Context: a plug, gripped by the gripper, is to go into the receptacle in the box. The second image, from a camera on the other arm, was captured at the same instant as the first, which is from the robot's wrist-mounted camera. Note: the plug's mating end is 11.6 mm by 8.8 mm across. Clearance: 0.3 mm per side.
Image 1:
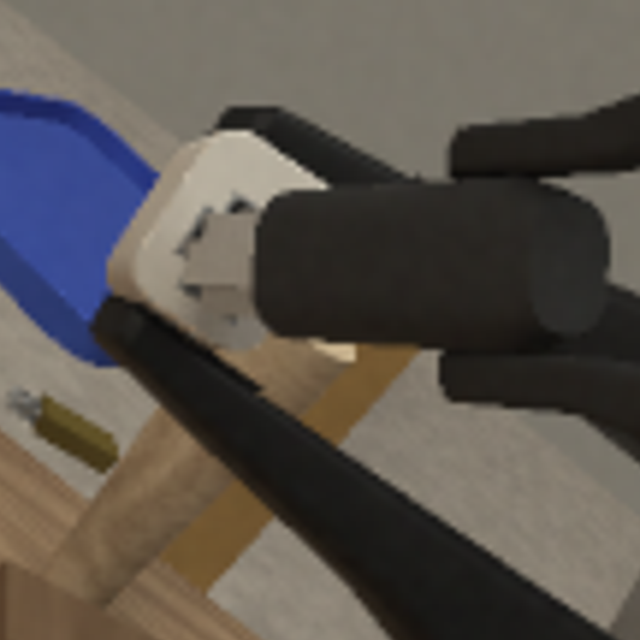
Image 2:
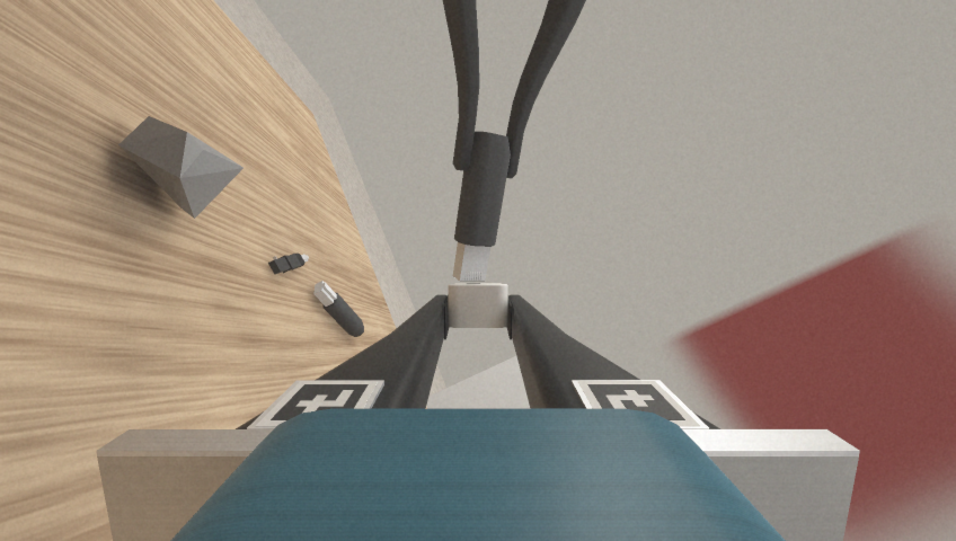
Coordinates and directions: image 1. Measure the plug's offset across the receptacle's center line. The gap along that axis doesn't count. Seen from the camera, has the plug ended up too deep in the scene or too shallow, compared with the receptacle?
Too shallow
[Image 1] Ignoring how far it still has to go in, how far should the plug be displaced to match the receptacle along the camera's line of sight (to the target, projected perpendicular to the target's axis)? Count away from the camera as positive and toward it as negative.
+2 mm
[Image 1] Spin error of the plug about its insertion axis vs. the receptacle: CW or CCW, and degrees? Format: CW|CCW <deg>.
CCW 30
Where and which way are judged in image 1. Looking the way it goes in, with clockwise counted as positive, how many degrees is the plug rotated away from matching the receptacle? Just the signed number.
-30
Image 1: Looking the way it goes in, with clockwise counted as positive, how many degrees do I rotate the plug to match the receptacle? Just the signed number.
+30
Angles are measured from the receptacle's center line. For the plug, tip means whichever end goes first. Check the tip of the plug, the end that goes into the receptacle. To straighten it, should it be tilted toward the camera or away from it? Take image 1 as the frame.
Away from it
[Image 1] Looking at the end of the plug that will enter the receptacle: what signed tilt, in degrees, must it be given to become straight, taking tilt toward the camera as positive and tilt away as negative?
-18°
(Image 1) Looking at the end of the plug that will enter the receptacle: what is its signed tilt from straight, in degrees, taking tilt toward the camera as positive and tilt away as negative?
18°
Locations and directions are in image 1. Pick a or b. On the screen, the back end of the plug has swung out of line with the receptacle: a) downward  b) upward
a
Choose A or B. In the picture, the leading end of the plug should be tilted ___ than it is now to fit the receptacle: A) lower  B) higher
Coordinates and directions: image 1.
A
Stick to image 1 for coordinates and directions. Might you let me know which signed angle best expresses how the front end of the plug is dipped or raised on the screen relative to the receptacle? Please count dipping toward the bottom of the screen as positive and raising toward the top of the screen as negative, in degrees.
-2°
